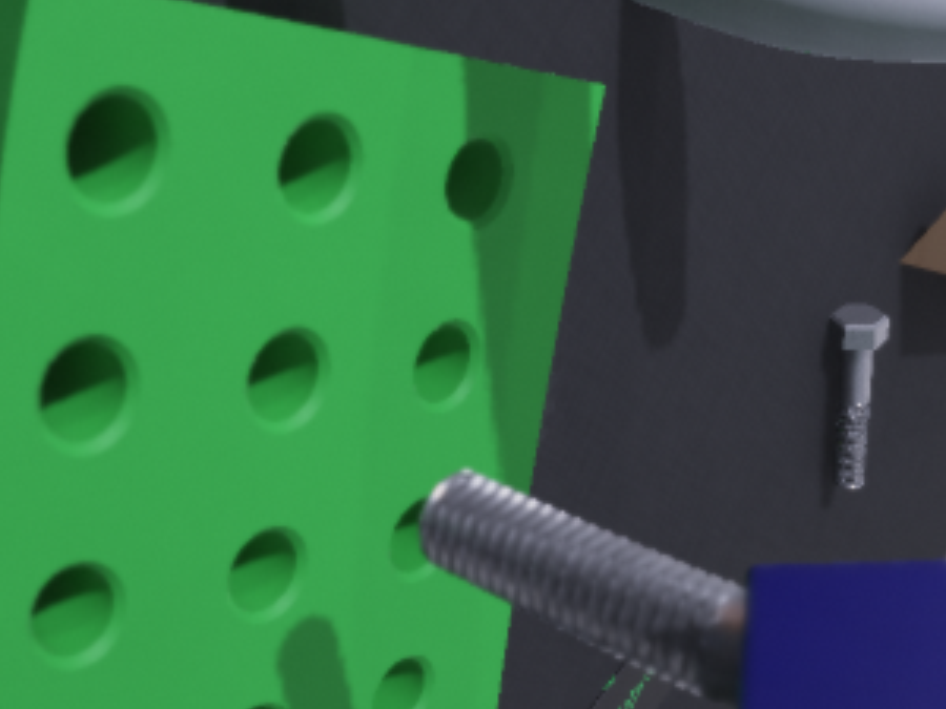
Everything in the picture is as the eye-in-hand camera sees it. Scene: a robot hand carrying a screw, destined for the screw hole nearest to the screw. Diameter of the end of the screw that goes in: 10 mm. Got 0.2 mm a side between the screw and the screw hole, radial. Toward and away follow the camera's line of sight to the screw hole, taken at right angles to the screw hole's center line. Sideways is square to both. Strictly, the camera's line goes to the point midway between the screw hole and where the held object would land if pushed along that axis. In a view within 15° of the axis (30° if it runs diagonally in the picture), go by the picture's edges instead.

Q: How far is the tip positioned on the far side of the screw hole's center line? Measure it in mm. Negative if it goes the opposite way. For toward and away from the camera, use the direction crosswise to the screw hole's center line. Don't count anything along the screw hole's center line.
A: -1.6
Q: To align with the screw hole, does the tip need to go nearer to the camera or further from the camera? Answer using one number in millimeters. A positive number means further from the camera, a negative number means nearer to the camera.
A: 1.6
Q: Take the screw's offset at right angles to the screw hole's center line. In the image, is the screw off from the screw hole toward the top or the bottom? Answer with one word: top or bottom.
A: bottom
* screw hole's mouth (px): (288, 380)
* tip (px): (451, 517)
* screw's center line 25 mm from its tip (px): (669, 618)
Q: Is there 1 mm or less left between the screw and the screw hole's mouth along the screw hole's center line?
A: no
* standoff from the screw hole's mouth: 29.7 mm
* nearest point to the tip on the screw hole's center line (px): (482, 473)
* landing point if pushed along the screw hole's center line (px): (259, 417)
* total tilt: 0°
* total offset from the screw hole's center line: 5.3 mm
